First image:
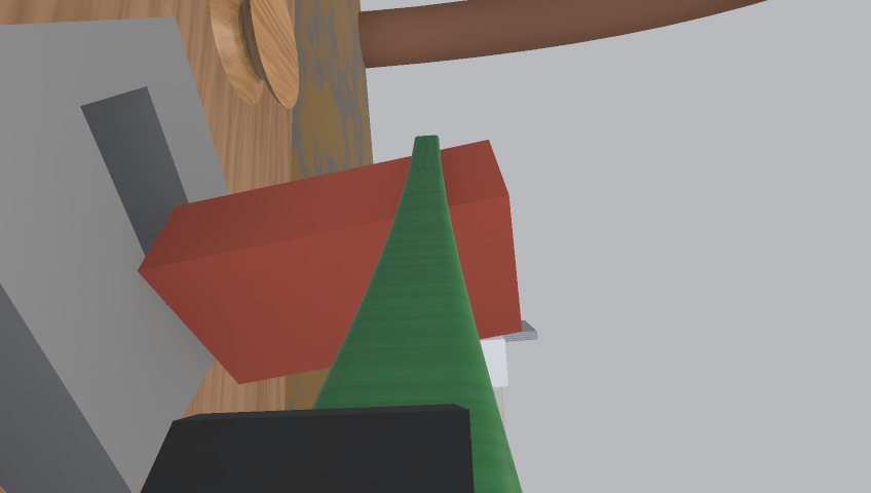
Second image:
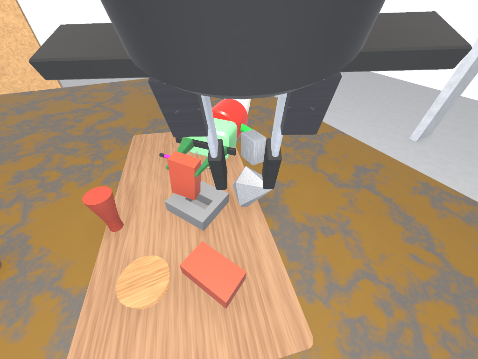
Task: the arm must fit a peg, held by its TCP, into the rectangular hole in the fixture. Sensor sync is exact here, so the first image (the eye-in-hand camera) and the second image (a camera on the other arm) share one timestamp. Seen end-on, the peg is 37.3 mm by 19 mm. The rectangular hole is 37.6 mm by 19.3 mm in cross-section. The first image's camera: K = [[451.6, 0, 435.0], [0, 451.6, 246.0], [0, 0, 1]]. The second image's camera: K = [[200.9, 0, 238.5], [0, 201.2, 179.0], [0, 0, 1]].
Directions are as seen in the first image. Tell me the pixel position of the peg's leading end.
[208, 300]
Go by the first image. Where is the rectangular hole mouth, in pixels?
[156, 196]
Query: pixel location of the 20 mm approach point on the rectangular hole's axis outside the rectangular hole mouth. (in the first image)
[260, 188]
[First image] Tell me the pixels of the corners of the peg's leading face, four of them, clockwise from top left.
[175, 206], [256, 319], [238, 384], [137, 271]
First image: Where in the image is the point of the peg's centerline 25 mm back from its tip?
[320, 277]
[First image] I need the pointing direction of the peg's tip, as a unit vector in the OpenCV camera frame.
[-0.98, 0.20, 0.06]
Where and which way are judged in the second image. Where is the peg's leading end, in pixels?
[186, 191]
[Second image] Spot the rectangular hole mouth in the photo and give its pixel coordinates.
[198, 199]
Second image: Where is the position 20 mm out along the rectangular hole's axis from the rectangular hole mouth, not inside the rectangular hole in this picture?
[197, 190]
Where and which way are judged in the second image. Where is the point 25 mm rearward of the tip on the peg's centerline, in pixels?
[185, 180]
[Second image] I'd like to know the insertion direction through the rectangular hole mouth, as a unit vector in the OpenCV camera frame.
[-0.04, 0.74, 0.67]
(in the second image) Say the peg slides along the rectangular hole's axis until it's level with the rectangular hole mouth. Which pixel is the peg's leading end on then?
[186, 193]
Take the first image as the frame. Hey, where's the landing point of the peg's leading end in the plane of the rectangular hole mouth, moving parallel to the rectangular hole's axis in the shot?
[195, 301]
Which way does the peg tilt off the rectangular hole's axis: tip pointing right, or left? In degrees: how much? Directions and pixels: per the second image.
4.7 deg left
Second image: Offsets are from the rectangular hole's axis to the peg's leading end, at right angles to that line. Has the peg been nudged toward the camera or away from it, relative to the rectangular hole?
Away from it
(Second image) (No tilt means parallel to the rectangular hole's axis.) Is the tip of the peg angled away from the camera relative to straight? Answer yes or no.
yes
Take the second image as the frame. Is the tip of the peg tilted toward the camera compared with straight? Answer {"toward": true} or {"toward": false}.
{"toward": false}
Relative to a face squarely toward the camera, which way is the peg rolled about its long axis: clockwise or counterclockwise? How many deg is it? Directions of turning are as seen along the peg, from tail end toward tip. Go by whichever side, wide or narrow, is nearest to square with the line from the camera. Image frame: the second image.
30.4 deg clockwise
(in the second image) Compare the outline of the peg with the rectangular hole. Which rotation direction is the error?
Counterclockwise
